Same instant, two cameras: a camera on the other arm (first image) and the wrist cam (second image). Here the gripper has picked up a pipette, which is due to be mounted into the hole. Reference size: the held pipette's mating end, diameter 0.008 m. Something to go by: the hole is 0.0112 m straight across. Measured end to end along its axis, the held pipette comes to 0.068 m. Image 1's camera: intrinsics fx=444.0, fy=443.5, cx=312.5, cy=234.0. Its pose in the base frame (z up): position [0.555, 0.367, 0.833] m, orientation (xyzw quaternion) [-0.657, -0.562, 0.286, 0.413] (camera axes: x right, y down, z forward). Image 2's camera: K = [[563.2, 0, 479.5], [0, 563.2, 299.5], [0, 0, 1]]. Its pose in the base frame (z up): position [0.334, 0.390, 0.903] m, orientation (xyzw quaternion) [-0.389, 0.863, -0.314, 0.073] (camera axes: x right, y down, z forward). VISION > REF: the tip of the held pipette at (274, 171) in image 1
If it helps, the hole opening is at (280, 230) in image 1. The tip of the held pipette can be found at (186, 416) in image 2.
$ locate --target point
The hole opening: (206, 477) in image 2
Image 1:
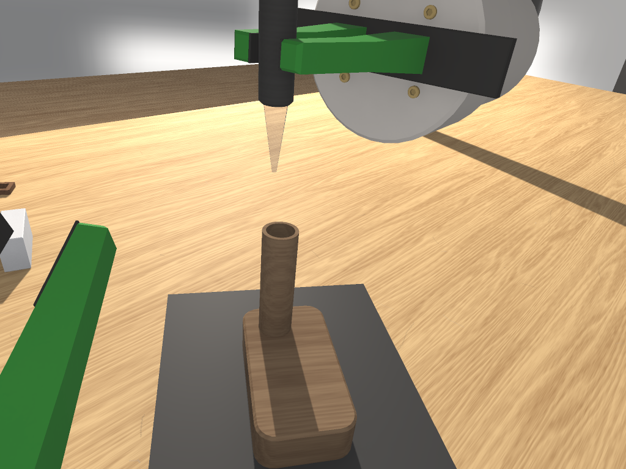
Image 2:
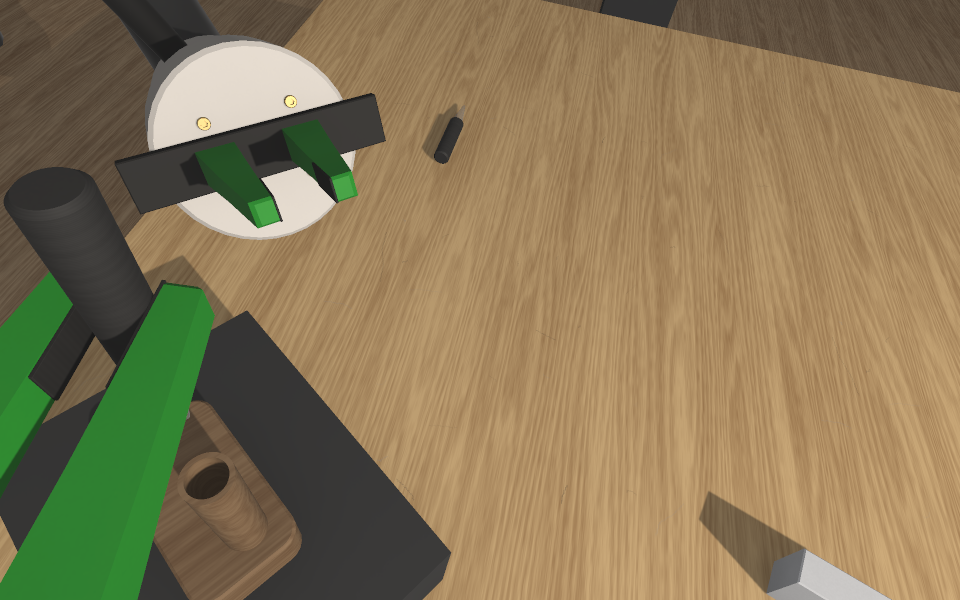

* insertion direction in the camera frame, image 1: [-0.09, 0.86, 0.50]
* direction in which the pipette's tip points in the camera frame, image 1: [-0.07, 0.85, 0.52]
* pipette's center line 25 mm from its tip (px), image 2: (151, 357)
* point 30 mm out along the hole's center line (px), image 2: (170, 430)
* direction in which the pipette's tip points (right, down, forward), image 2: [-0.12, 0.62, 0.77]
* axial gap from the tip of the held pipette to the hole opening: 26 mm
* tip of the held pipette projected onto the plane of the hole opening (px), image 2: (214, 457)
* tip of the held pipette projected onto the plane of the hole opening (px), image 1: (271, 235)
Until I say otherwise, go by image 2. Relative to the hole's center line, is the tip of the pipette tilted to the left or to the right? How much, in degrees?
left, 0.1°
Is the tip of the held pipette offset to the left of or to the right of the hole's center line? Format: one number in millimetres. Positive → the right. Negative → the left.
0
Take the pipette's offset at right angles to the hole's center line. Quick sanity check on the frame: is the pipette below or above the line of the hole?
Above
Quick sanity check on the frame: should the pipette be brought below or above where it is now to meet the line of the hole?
Below
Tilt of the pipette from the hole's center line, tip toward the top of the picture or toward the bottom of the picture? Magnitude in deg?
down, 1.9°
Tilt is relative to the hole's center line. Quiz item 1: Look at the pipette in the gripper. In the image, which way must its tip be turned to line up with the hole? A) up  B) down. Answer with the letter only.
A
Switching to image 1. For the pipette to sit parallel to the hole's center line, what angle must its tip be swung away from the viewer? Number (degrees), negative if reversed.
-1.5
